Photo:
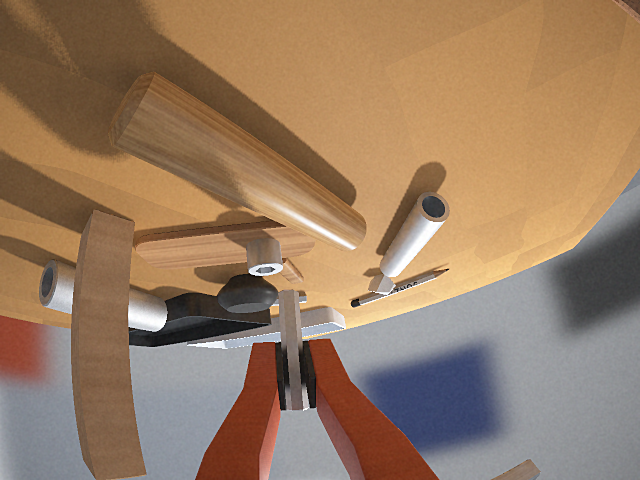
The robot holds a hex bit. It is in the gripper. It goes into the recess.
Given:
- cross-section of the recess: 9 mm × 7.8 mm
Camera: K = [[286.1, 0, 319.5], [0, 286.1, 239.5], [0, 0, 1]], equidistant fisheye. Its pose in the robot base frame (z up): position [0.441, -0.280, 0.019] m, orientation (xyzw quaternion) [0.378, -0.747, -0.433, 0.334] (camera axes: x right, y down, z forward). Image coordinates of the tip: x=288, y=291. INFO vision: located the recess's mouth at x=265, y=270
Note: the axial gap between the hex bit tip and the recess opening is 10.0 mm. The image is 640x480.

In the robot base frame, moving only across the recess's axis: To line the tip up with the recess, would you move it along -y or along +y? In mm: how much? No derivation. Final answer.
+y, 5.5 mm

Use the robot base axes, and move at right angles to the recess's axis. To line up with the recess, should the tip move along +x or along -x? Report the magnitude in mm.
+x, 6.8 mm

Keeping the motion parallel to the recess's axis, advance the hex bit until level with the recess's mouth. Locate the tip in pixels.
x=285, y=269

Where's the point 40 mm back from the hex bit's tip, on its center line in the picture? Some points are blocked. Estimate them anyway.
x=295, y=386

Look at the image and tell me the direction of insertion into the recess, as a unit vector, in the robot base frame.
[0.00, 0.00, -1.00]

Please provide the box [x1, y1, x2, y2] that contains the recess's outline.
[255, 266, 275, 273]

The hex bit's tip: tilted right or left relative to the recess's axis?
right

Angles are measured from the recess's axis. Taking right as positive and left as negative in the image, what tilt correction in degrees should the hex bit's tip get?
-5°

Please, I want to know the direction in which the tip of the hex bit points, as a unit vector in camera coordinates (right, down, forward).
[-0.09, -0.90, 0.42]

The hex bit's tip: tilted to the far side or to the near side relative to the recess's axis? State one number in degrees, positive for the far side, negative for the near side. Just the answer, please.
1

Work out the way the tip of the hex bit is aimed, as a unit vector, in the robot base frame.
[-0.06, -0.06, -1.00]

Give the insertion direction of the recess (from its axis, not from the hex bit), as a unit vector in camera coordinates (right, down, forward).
[-0.17, -0.90, 0.40]

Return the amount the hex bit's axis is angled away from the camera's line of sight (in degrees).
75°

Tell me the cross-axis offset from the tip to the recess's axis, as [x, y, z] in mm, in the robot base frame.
[6.8, 5.5, 0.0]

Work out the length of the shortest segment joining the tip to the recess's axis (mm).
8.8 mm
